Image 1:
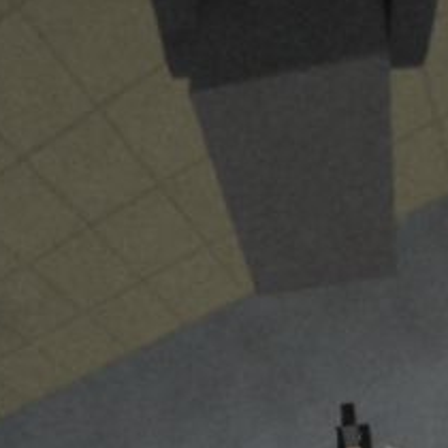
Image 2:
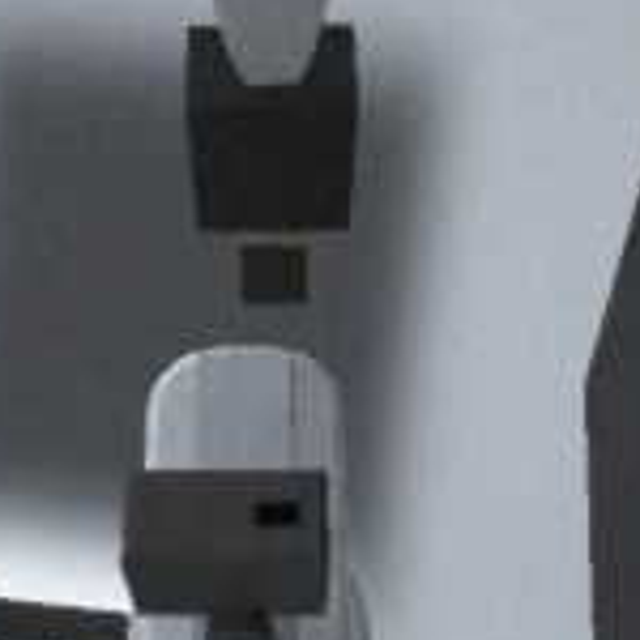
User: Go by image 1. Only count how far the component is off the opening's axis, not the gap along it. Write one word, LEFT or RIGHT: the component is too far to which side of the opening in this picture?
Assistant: LEFT
